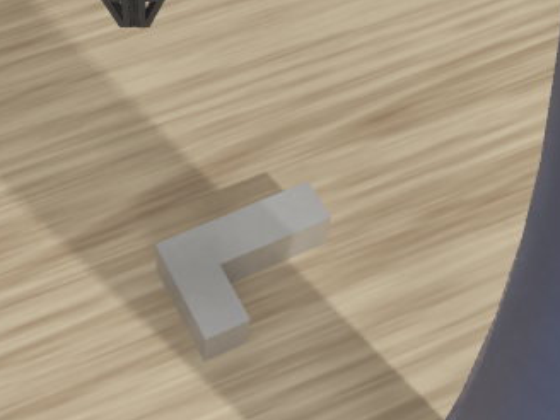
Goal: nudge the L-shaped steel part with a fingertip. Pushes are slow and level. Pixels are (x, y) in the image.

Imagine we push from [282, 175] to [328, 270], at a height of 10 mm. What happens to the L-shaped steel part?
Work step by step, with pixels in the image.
In the image, it goes mostly down.
The center of mass is at [233, 262].
The push's line passes right of the center of mass.
Pushing down, right of the center of mass, turns it clockwise.
Answer: It slides, and turns clockwise by about 40° (seen from above).
